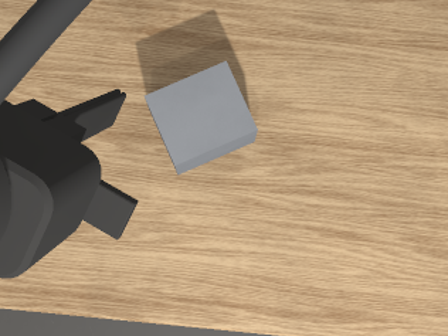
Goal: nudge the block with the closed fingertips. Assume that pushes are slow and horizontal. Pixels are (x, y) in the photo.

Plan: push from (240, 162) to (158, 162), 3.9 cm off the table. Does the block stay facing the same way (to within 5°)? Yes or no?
No
